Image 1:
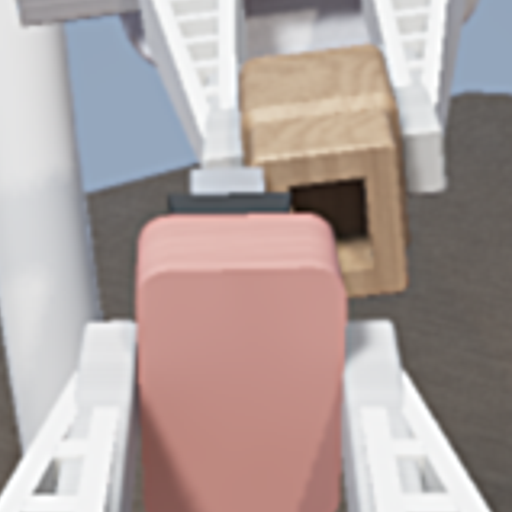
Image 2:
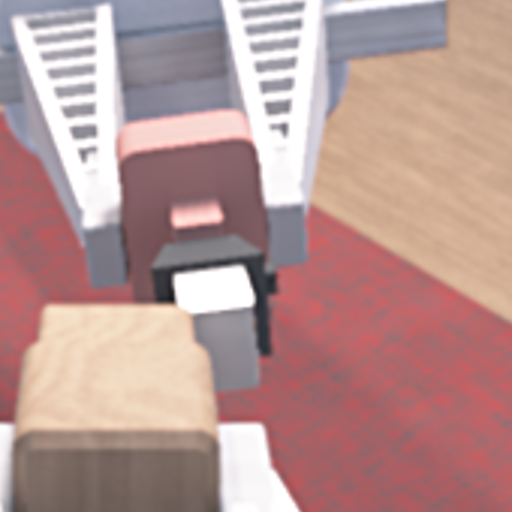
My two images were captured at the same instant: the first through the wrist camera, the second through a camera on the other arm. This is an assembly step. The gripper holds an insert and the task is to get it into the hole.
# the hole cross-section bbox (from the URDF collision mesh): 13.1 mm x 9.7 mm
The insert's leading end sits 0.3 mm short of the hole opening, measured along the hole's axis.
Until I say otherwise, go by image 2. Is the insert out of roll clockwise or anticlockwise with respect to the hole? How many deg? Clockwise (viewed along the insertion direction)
clockwise, 7 degrees
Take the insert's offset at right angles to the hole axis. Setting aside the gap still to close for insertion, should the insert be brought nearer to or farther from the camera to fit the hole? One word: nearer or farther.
farther
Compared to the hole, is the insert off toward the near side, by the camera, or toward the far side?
Toward the near side, 3 mm.
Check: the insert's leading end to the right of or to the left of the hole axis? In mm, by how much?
right, 13 mm
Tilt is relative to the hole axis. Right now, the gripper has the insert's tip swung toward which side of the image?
Right
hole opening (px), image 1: [331, 227]
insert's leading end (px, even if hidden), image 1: [226, 210]
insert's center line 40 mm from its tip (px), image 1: [239, 371]
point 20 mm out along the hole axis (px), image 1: [341, 301]
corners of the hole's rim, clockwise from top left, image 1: [287, 185], [365, 176], [374, 268], [299, 276]
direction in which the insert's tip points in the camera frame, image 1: [-0.02, -0.46, 0.89]
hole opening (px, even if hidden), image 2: [116, 383]
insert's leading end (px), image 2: [221, 350]
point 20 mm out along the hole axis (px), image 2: [116, 315]
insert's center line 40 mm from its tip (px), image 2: [194, 230]
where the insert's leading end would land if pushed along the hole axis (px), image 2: [221, 351]
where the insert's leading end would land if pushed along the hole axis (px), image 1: [226, 209]
